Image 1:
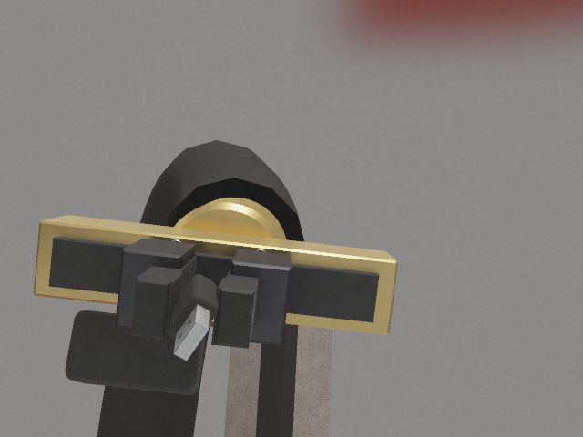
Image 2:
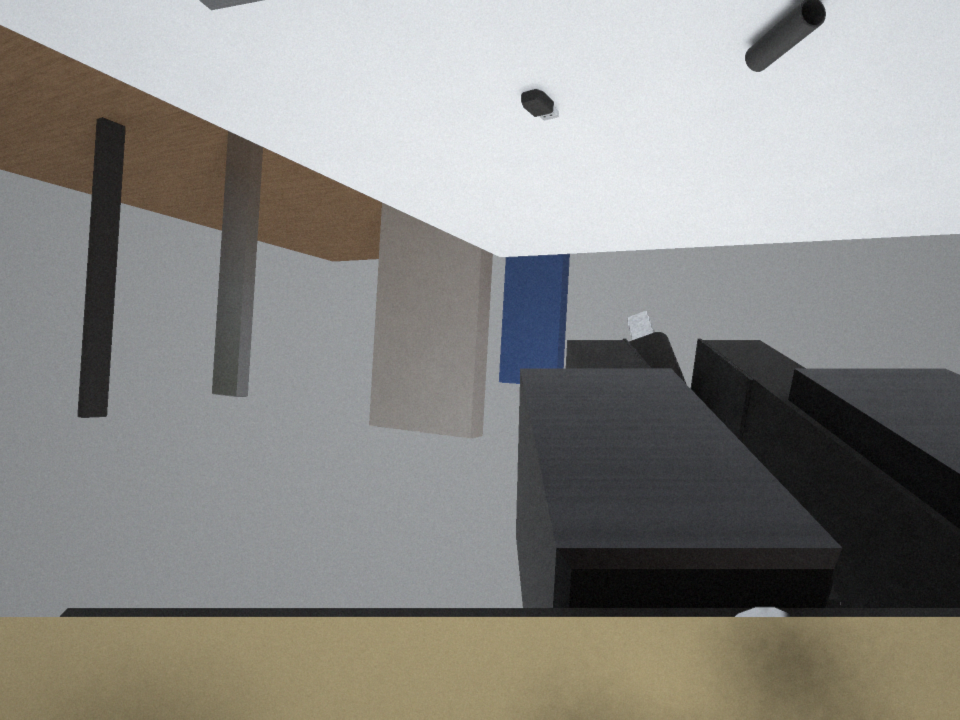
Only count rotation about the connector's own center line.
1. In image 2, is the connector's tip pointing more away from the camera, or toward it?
away
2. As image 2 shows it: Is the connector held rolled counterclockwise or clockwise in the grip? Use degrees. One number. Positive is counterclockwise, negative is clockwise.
28.3
